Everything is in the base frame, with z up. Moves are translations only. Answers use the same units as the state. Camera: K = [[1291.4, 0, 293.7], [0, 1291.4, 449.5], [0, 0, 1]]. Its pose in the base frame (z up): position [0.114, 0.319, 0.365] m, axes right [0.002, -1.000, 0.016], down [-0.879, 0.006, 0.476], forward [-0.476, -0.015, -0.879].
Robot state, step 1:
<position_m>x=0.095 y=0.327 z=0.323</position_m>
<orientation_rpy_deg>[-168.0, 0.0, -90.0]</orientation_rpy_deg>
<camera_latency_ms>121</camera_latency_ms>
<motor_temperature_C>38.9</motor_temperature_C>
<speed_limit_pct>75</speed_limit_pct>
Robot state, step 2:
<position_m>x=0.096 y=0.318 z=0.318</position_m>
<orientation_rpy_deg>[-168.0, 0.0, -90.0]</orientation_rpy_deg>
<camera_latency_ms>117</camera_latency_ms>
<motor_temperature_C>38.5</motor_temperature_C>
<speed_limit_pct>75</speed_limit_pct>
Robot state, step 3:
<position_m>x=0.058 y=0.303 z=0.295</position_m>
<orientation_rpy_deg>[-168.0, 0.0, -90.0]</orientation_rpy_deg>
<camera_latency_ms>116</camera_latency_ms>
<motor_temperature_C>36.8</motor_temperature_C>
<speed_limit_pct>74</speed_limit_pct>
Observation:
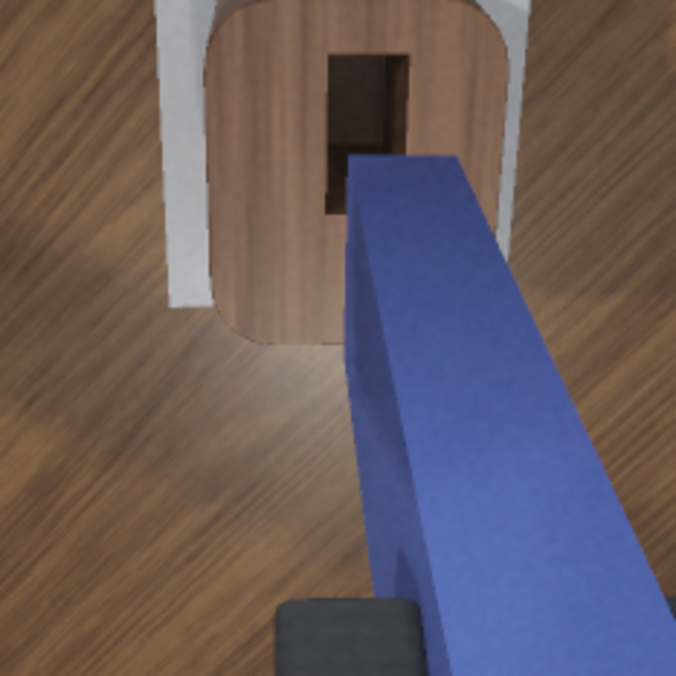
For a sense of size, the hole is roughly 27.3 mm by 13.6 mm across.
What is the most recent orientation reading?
[-168.0, 0.0, -90.0]

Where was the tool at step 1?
x=0.095 y=0.327 z=0.323

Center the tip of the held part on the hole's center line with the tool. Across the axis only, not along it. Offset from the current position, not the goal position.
x=0.000 y=0.000 z=0.000

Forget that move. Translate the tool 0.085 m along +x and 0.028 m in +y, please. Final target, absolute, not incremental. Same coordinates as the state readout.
x=0.143 y=0.331 z=0.295
